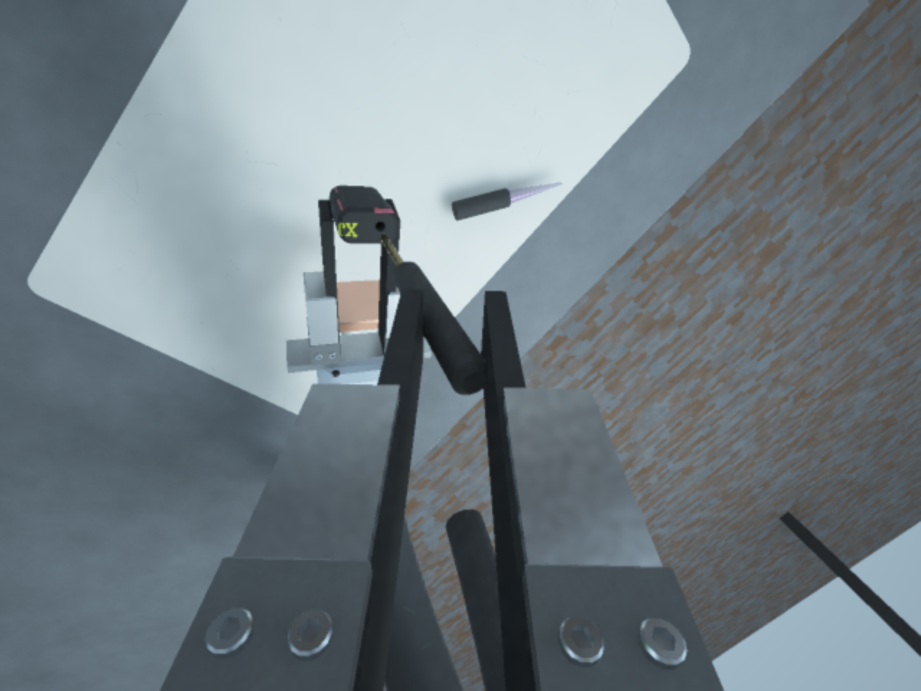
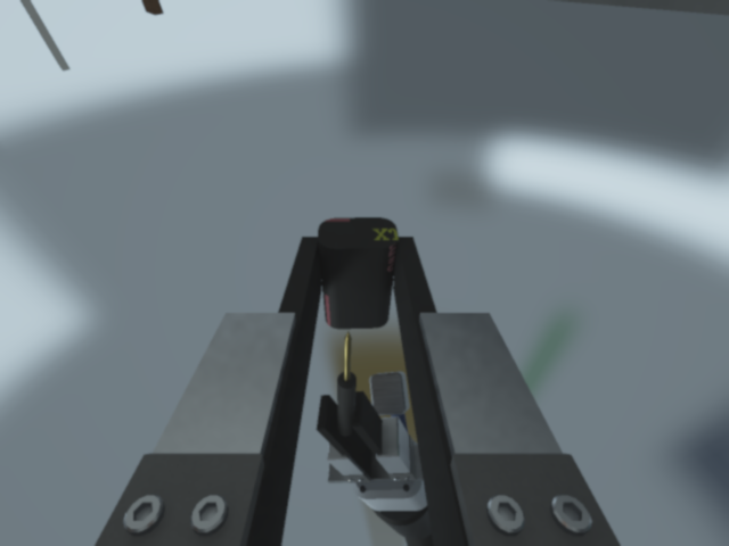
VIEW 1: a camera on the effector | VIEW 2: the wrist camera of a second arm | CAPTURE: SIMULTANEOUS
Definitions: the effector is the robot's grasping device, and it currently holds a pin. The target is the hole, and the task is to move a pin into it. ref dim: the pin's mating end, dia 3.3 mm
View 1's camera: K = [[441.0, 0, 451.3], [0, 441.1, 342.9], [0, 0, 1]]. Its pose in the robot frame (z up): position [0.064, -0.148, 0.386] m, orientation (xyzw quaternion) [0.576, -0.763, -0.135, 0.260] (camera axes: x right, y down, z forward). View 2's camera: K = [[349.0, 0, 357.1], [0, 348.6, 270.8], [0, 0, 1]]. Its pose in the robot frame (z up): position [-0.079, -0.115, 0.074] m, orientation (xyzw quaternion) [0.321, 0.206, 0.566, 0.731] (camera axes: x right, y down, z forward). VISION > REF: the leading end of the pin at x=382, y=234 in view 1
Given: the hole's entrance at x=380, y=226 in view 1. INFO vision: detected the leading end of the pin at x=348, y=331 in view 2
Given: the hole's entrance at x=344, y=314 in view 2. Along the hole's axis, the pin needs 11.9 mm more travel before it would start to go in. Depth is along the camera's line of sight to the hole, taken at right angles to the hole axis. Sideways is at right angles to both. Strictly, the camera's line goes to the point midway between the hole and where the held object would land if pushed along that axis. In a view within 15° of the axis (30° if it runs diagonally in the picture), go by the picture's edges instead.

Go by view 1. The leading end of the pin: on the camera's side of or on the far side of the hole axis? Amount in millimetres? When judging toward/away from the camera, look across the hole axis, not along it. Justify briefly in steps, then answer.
View 1: tip at x=382, y=234, hole at x=380, y=226
View 2: tip at x=348, y=331, hole at x=344, y=314
Let g be the gap along the axis, d the offset away from view 1's camera, and s the offset to the right in view 1
s ≈ -1.2 mm
In view 1 it looks 3.3 mm out along the axis: 0.33 g + 0.94 d + 0.01 s = 3.3
In view 2 it looks 7.4 mm out along the axis: 0.62 g + 0.66 d - 0.42 s = 7.4
Solving: g = 11.8 mm, d = -0.6 mm
Answer: camera's side, 0.6 mm
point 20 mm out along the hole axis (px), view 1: x=389, y=240
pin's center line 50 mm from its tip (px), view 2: x=346, y=387
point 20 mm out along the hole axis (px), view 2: x=345, y=341
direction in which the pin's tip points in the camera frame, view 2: [0.03, -0.73, -0.69]
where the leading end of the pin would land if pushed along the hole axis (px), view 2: x=348, y=314
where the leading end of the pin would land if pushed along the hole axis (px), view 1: x=377, y=226
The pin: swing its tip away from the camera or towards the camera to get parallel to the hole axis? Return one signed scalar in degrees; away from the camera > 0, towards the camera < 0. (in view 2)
-1
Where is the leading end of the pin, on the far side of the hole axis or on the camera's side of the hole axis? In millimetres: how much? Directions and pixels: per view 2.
camera's side, 0.1 mm
